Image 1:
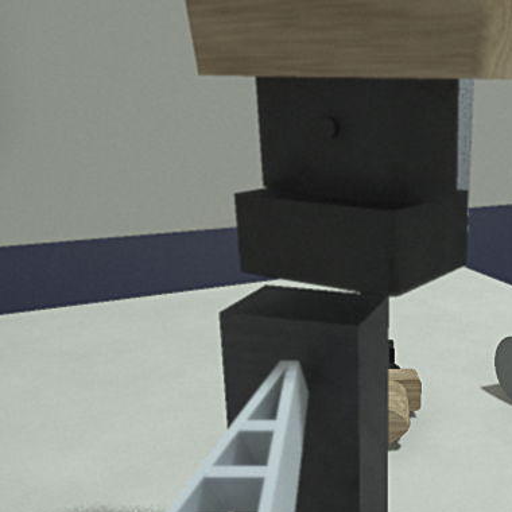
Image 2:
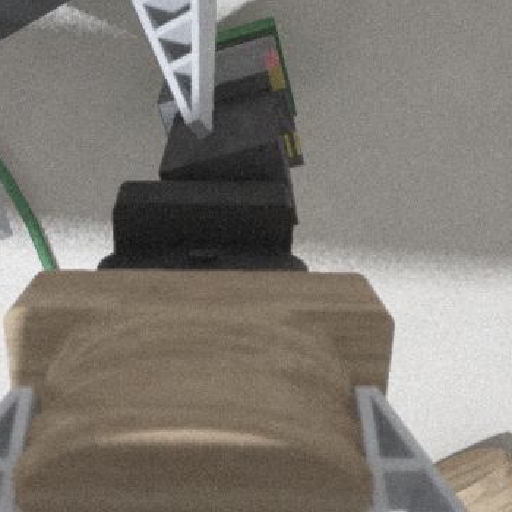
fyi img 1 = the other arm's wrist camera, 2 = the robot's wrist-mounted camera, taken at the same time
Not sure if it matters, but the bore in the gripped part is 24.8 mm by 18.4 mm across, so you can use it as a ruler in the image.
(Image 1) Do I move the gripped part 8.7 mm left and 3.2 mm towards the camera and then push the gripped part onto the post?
No. Twist the gripped part 16 degrees counterclockwise, as seen from its back end. Then make that move, and push it straight on.
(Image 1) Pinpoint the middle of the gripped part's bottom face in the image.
[356, 268]
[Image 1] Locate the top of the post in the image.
[308, 303]
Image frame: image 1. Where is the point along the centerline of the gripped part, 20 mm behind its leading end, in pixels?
[353, 154]
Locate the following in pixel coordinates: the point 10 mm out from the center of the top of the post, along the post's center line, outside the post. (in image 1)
[306, 248]
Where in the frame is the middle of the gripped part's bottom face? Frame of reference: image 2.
[203, 244]
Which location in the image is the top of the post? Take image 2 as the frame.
[229, 199]
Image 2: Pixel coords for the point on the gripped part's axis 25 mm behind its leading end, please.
[201, 297]
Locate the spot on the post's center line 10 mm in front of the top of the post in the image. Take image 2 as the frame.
[229, 216]
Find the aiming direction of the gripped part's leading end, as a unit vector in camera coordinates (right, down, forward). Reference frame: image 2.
[0.02, -0.47, 0.88]
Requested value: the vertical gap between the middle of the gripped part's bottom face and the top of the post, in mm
5.5
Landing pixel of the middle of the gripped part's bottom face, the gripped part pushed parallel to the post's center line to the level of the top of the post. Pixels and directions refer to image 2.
[204, 234]
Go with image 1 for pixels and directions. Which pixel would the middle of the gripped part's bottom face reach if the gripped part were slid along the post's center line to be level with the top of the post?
[356, 297]
